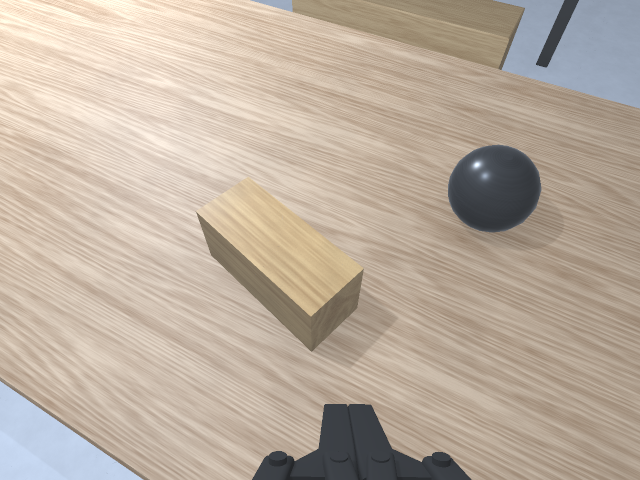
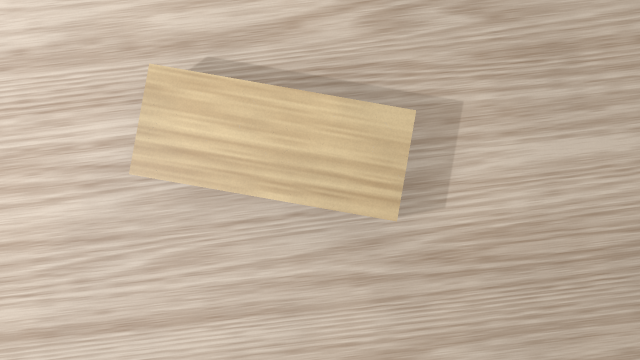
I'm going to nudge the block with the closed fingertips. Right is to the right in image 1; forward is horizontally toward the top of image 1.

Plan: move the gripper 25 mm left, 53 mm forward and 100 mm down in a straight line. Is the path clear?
Yes.
